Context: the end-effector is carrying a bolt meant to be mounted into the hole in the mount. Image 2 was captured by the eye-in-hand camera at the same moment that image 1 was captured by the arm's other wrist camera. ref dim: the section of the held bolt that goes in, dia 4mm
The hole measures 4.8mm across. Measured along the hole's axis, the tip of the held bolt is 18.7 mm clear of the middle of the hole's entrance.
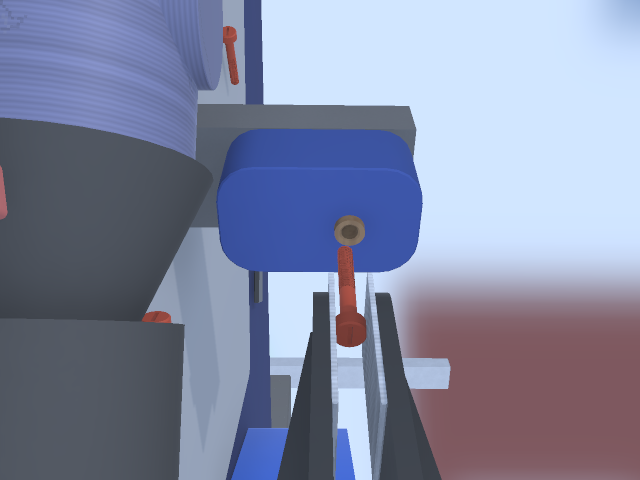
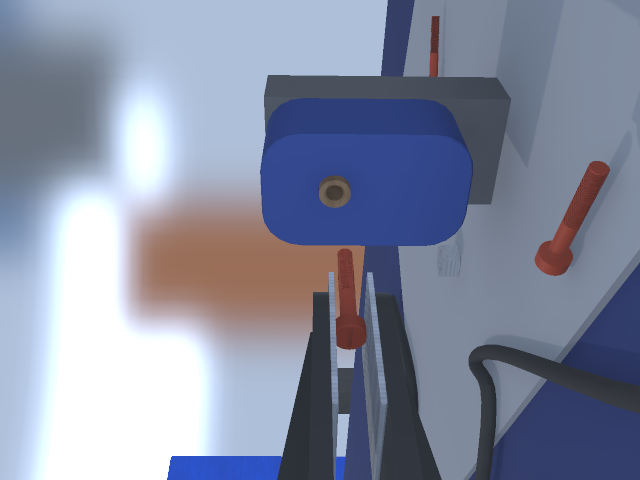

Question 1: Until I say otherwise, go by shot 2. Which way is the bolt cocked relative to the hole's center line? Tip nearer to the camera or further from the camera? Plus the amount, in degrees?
0°
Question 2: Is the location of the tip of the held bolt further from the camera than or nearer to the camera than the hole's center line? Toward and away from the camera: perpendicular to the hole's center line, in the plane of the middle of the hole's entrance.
further
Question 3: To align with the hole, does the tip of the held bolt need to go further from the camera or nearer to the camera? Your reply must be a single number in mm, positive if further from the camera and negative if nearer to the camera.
-7
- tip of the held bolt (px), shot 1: (344, 251)
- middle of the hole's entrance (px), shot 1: (349, 233)
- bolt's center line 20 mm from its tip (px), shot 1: (347, 302)
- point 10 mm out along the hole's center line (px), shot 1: (351, 253)
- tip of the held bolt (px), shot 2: (344, 254)
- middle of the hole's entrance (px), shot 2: (334, 194)
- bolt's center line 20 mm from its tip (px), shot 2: (347, 304)
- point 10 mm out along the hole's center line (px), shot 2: (335, 213)
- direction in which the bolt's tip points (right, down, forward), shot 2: [0.00, -0.57, 0.82]
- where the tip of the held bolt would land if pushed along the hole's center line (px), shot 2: (342, 215)
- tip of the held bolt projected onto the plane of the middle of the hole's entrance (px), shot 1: (342, 213)
